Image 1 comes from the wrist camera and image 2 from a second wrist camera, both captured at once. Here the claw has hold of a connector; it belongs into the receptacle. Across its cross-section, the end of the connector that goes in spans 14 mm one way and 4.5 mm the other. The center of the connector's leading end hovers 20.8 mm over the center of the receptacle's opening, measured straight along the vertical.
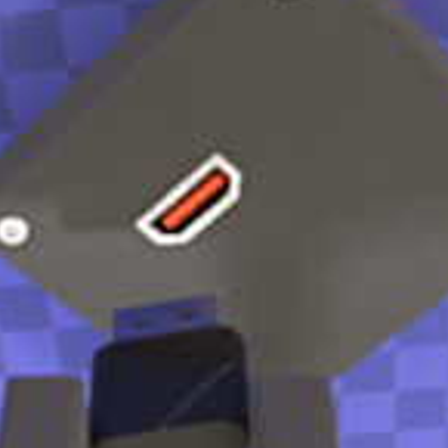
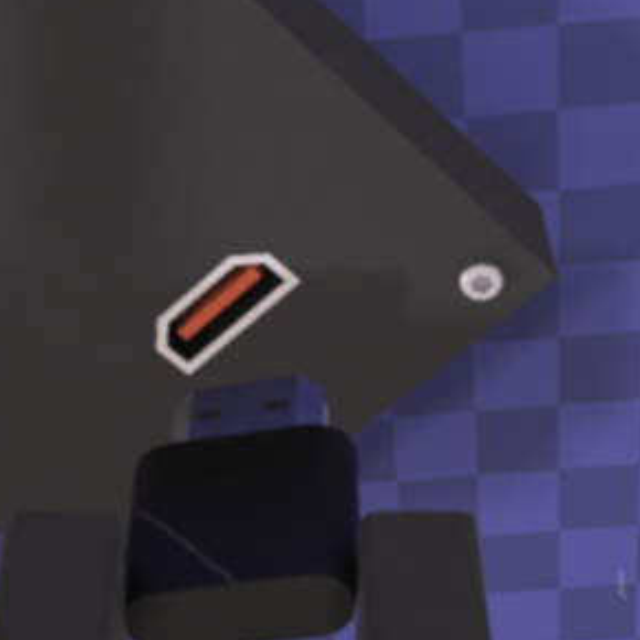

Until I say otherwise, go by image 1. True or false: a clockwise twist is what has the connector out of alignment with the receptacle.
True
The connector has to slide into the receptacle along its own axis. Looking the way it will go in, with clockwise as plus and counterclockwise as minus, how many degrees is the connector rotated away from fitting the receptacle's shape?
+34°
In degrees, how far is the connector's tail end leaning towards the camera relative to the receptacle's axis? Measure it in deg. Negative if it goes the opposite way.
2
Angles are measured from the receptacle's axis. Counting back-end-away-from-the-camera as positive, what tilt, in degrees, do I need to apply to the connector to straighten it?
2 degrees
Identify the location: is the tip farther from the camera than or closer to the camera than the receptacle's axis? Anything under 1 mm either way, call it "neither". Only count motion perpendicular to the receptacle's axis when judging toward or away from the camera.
farther
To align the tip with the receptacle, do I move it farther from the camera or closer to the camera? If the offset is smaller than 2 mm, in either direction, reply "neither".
closer
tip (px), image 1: (168, 314)
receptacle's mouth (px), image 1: (193, 204)
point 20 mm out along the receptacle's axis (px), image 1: (193, 287)
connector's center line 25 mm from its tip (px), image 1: (169, 437)
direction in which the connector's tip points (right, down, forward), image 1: [-0.02, -0.57, 0.82]
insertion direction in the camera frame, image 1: [0.00, -0.60, 0.80]
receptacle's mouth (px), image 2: (218, 308)
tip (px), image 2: (249, 399)
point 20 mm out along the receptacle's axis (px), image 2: (213, 427)
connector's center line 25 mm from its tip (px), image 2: (240, 590)
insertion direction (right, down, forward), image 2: [0.00, -0.60, 0.80]
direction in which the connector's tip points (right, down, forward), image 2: [0.02, -0.63, 0.78]
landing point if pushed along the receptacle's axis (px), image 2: (251, 276)
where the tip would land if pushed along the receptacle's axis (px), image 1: (170, 227)
